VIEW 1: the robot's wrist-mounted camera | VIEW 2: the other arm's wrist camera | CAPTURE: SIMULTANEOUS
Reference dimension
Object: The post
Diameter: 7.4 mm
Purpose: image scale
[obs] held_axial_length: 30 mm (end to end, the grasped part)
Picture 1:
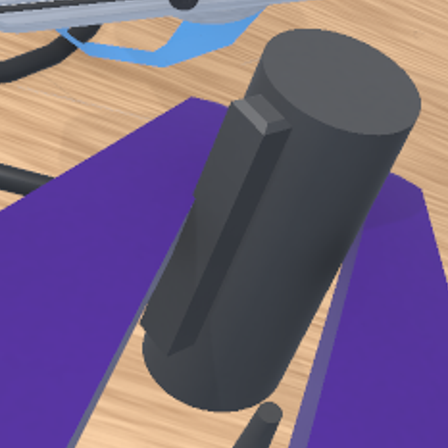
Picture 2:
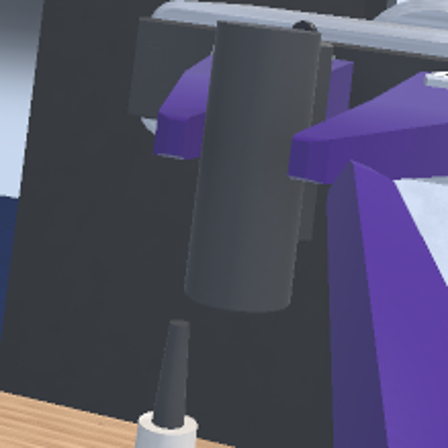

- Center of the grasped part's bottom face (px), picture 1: (214, 354)
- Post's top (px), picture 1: (270, 412)
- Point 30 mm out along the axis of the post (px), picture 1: (405, 160)
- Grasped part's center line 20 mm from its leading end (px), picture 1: (295, 182)
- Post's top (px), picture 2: (179, 322)
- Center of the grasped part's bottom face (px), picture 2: (236, 297)
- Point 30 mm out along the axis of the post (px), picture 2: (211, 57)
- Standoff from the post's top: 4.1 mm
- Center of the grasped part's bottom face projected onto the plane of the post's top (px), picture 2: (232, 335)
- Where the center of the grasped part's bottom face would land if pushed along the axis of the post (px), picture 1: (199, 385)
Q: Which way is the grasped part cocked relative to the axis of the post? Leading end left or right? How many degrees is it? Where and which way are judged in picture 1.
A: 0°
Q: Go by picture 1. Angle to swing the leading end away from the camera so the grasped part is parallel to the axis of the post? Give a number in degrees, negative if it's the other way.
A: 0
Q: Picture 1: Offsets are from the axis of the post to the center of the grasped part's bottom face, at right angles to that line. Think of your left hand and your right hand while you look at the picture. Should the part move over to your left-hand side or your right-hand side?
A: It should move over to the right-hand side.
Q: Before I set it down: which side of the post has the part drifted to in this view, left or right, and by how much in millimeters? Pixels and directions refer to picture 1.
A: Left, 6.4 millimeters
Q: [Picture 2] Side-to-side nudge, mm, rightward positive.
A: -6.0 mm
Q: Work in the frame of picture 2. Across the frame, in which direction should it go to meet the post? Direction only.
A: left
